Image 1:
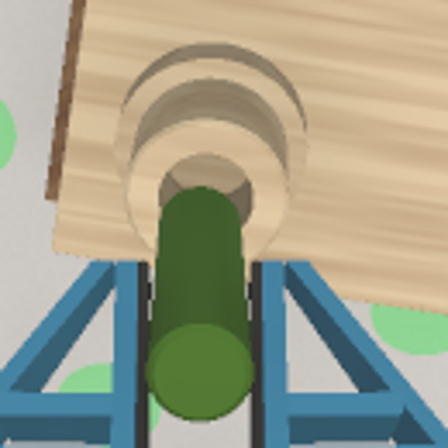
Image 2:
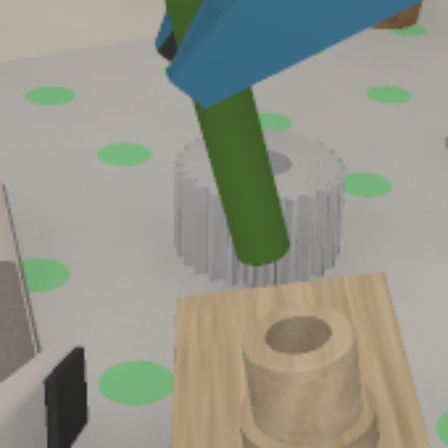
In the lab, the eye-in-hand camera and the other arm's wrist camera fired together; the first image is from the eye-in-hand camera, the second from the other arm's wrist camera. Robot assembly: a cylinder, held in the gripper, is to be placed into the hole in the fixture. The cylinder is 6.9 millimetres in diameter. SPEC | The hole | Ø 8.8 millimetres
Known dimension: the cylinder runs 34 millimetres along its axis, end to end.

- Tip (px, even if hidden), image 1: (199, 224)
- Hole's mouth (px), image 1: (206, 198)
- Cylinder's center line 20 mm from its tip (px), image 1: (199, 305)
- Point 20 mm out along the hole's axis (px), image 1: (196, 291)
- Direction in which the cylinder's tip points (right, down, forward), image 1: [0.00, -0.22, 0.97]
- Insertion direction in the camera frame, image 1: [0.04, -0.32, 0.95]
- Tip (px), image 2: (264, 253)
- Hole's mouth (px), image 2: (298, 334)
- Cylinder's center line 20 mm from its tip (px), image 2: (224, 104)
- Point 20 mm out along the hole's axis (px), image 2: (281, 199)
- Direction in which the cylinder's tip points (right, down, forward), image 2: [0.20, 0.82, 0.54]
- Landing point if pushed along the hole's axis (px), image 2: (276, 339)
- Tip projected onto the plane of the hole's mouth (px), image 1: (205, 168)
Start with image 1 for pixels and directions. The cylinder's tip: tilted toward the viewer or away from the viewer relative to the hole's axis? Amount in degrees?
6 degrees away
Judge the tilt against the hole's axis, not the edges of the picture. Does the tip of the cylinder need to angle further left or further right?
Further right
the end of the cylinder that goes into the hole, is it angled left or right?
left
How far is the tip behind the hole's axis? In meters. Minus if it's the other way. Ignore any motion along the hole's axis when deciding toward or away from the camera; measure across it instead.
-0.0029
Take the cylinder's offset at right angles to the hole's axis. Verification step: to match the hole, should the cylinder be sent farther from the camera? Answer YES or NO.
YES
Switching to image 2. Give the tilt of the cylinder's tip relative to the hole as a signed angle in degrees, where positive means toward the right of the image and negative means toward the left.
+6°
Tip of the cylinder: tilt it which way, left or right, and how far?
6° to the left
